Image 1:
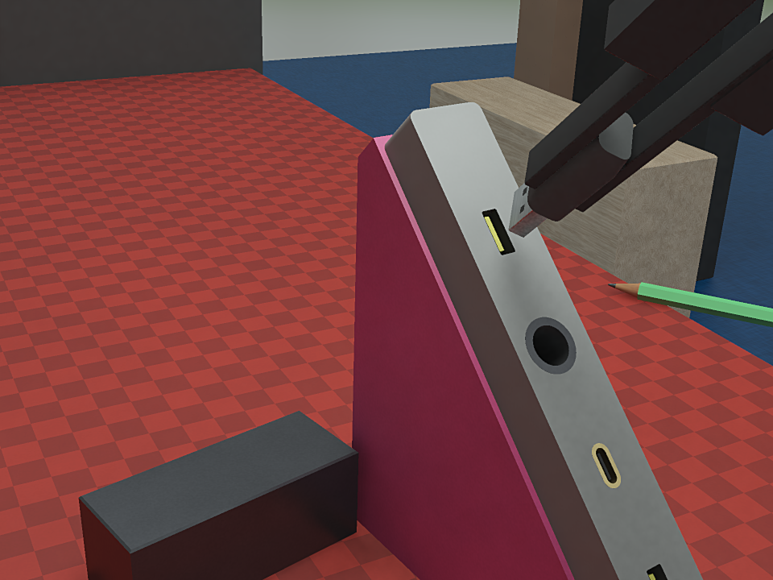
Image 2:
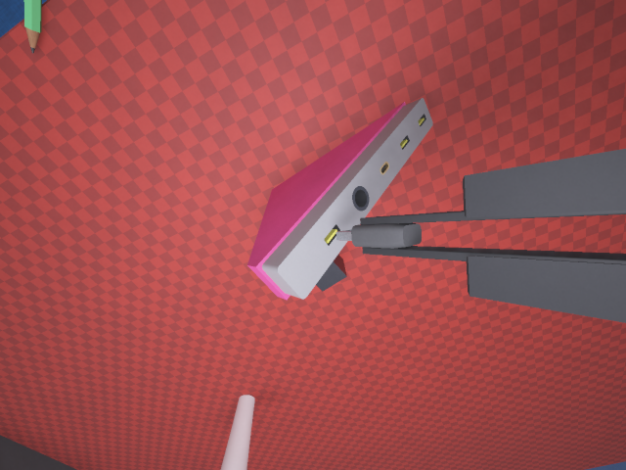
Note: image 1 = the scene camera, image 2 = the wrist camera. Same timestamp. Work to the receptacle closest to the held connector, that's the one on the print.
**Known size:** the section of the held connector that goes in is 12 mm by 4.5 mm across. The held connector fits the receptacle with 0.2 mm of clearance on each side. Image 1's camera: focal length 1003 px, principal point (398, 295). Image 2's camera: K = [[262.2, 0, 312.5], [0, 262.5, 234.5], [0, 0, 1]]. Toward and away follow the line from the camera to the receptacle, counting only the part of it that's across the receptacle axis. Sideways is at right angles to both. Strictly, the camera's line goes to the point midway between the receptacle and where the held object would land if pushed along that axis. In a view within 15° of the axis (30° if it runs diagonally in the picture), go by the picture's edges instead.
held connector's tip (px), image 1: (518, 214)
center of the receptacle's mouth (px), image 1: (498, 231)
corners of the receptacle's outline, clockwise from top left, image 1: (481, 211), (495, 208), (515, 251), (501, 255)
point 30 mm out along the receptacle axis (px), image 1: (567, 173)
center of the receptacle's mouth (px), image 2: (332, 234)
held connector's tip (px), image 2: (344, 234)
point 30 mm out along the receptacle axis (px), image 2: (377, 234)
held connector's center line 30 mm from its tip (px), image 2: (394, 234)
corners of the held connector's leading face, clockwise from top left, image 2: (335, 231), (352, 229), (353, 237), (336, 240)
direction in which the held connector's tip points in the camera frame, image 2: [-0.60, 0.00, 0.80]
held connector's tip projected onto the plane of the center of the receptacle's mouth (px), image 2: (332, 234)
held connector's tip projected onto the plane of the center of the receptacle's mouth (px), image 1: (498, 231)
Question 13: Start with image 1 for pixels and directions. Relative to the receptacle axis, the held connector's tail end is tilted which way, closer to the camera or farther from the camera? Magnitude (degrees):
farther, 1°
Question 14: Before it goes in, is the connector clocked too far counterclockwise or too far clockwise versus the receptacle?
clockwise
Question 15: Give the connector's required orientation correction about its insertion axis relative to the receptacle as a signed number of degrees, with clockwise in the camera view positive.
-37°
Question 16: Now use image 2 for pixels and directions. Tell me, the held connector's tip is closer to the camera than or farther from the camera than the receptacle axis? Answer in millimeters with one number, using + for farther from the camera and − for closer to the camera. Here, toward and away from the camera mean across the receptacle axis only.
0.0
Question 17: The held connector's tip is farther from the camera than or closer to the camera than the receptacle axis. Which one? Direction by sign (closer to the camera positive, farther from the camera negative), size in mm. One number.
0.0
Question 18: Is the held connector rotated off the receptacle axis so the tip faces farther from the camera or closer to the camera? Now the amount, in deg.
farther, 1°
